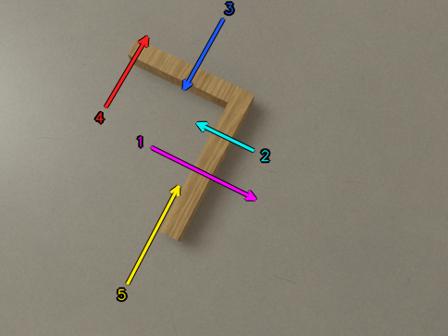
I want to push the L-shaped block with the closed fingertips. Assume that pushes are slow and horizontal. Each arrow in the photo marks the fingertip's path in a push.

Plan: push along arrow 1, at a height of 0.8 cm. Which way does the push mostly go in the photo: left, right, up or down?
right

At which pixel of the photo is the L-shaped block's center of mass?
[197, 125]

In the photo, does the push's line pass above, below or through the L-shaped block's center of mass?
Below it

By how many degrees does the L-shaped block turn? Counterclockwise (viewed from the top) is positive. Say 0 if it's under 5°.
35
